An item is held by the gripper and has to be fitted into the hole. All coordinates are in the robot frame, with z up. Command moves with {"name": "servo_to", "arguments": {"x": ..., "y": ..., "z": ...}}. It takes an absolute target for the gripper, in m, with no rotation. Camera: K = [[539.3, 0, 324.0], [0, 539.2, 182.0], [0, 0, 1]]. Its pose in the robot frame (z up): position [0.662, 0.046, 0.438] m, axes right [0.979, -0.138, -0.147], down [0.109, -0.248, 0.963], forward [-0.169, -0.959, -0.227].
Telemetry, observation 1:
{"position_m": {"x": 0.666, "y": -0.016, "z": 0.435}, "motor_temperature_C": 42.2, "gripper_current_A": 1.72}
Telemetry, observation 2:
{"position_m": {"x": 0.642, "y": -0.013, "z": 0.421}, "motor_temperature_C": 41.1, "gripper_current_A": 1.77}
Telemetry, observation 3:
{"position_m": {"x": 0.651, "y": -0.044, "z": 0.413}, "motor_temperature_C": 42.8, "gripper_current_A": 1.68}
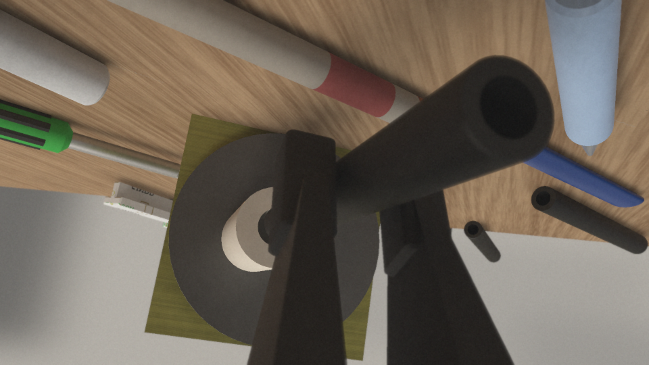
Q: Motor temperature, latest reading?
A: 42.8 C
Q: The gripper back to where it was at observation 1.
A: {"name": "servo_to", "arguments": {"x": 0.666, "y": -0.016, "z": 0.435}}
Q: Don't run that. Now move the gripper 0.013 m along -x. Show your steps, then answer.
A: Now at {"x": 0.651, "y": -0.044, "z": 0.413}
Move by {"x": -0.013, "y": 0.000, "z": 0.000}
x: 0.651 - 0.013 = 0.638
y: -0.044 + 0.000 = -0.044
z: 0.413 + 0.000 = 0.413
Final answer: {"name": "servo_to", "arguments": {"x": 0.638, "y": -0.044, "z": 0.413}}
